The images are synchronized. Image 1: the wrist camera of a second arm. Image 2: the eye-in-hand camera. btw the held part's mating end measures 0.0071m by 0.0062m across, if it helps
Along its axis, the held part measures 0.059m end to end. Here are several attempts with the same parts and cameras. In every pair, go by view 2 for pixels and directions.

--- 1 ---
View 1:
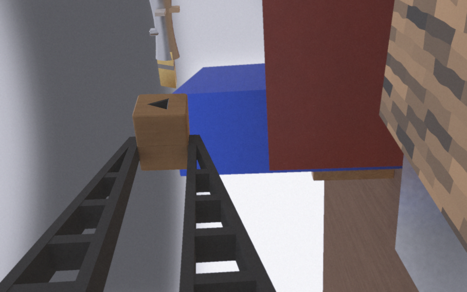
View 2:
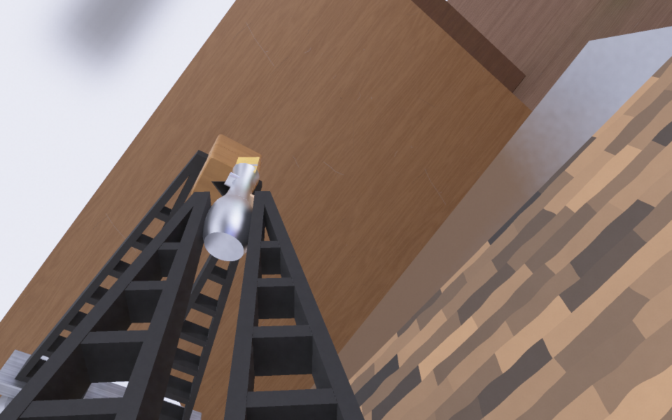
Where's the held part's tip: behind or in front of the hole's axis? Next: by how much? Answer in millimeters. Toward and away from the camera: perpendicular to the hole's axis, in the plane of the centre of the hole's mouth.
In front, 12.1 mm
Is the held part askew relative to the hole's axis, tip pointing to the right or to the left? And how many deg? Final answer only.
Right, 2 degrees
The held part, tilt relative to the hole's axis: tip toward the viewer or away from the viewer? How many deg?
Away, 2 degrees

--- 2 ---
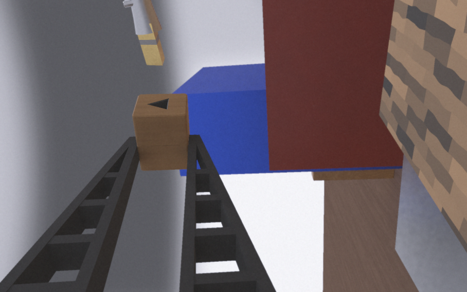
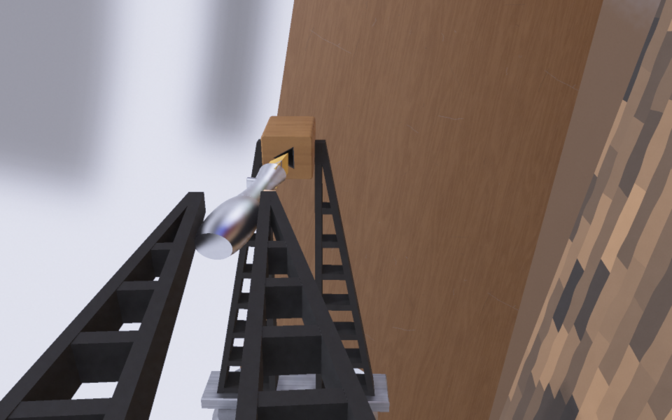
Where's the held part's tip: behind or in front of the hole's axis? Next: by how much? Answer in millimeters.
In front, 3.8 mm
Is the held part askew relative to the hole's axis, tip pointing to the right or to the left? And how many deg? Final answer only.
Right, 10 degrees

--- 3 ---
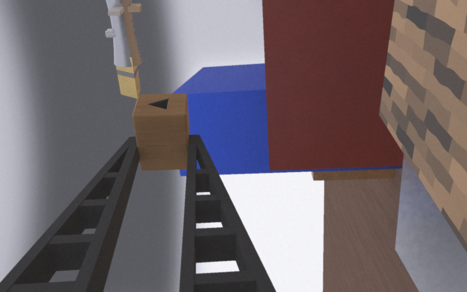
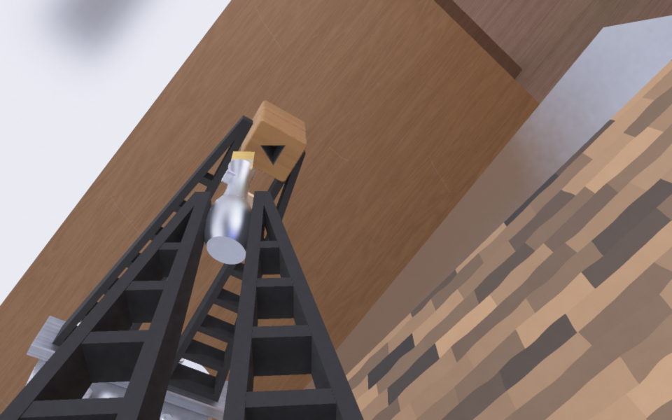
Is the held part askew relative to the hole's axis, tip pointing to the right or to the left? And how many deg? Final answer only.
0 degrees
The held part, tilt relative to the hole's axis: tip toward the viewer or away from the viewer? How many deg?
0 degrees

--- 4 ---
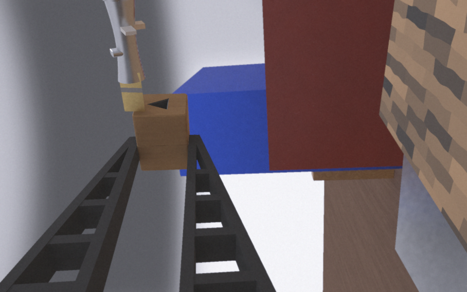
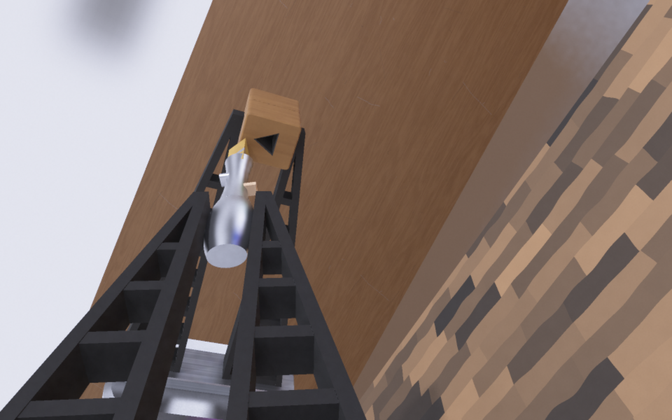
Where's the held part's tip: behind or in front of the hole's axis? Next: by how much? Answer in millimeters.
Behind, 2.7 mm
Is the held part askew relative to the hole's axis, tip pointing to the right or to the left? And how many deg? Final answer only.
0 degrees
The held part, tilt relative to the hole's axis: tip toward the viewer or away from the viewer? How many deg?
0 degrees

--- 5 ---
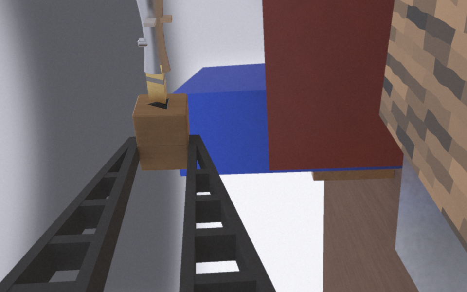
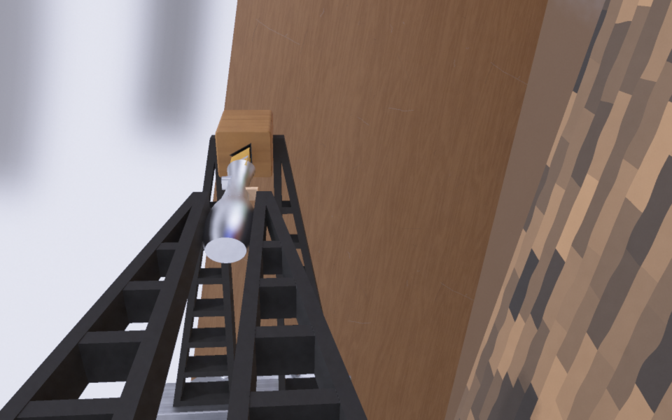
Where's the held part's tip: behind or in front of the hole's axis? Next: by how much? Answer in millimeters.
0.0 mm
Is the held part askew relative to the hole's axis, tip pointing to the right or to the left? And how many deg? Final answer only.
0 degrees
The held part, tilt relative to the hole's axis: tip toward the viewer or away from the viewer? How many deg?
0 degrees

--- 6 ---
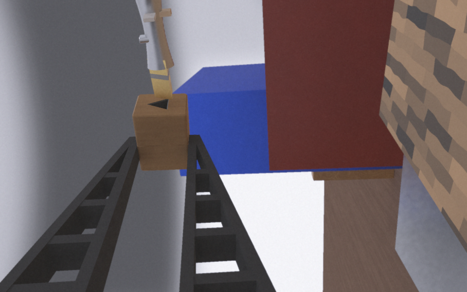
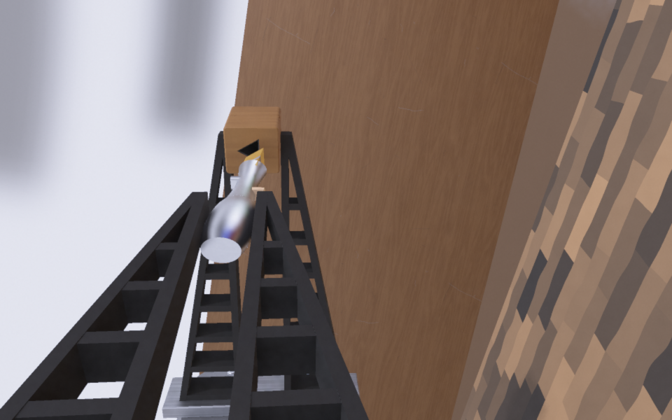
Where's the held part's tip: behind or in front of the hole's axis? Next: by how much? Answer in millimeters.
Behind, 0.3 mm
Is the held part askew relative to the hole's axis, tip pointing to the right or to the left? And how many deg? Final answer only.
Right, 4 degrees
